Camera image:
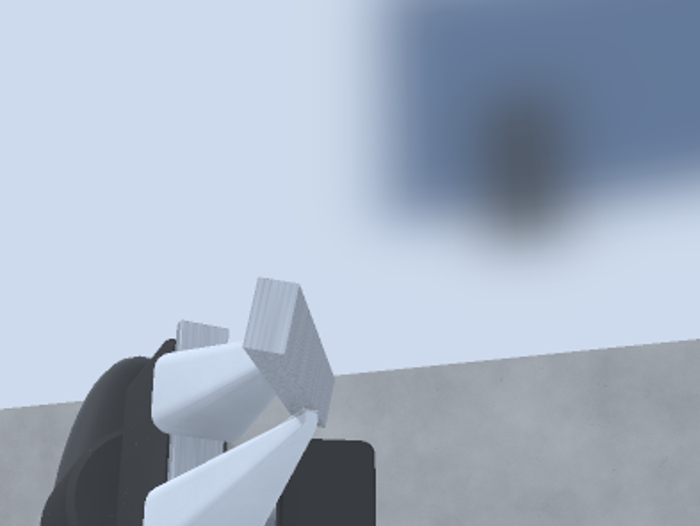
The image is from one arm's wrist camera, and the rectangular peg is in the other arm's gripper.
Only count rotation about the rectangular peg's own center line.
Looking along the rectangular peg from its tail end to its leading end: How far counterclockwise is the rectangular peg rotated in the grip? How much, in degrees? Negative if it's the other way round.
+12

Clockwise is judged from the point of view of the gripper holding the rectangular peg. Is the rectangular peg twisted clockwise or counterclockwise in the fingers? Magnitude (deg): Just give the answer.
counterclockwise, 12 degrees
